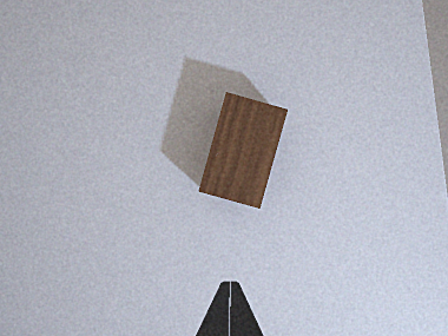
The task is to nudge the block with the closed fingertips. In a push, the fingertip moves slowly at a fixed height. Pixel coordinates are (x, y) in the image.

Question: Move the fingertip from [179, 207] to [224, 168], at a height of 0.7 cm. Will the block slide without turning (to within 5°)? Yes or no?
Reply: Yes
